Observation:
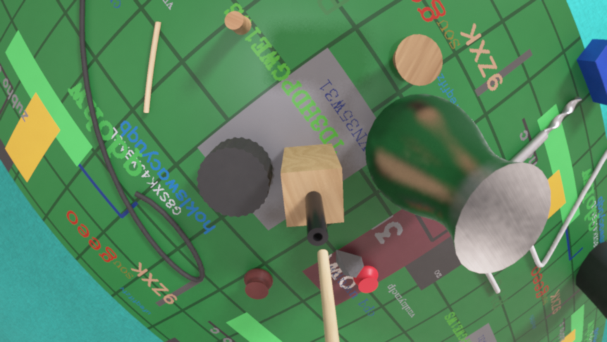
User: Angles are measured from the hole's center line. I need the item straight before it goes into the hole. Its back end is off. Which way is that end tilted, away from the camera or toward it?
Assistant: Away from the camera.

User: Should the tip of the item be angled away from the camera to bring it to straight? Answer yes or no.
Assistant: yes

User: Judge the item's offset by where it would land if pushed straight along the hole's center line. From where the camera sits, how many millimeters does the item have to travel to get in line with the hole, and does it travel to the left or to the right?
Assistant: 1 mm, to the left

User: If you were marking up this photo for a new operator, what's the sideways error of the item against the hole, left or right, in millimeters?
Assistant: Right, 1 mm

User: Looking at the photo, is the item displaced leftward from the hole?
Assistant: No

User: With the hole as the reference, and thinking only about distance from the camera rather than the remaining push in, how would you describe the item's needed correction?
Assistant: Further from the camera

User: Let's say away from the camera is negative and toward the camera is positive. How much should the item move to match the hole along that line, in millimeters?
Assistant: -3 mm
